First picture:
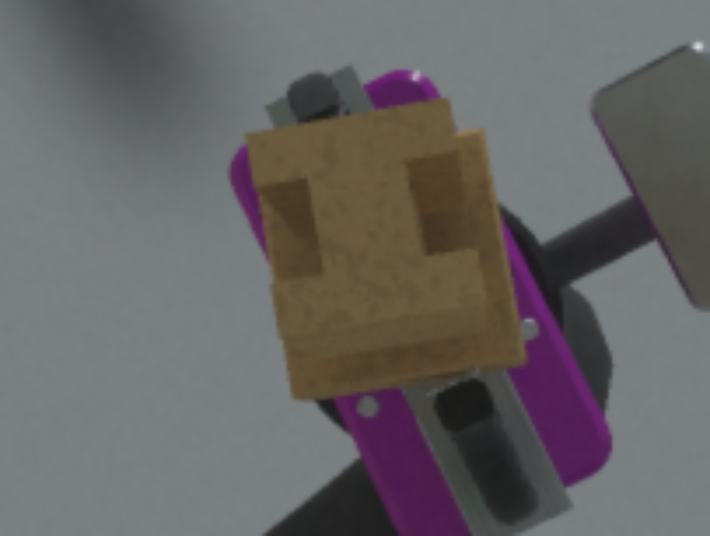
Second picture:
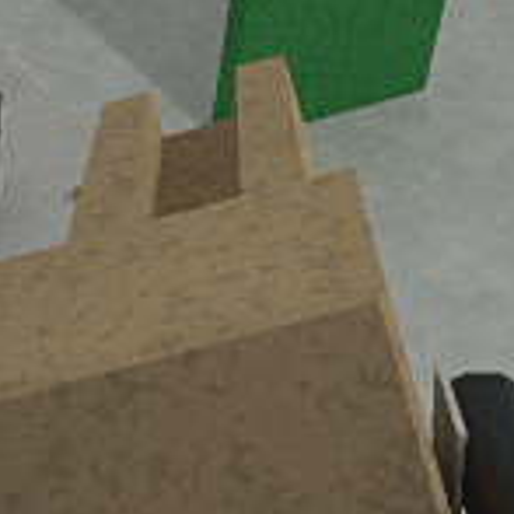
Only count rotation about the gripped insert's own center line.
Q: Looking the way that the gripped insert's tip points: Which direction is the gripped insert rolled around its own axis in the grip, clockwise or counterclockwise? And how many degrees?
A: 16 deg counterclockwise
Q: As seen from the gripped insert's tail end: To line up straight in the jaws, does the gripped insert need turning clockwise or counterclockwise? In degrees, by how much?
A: 16 deg clockwise
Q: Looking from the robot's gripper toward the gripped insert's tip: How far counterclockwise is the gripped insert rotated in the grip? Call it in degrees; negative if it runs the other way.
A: 16
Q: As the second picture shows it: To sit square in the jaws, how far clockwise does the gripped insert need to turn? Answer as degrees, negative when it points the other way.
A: 16
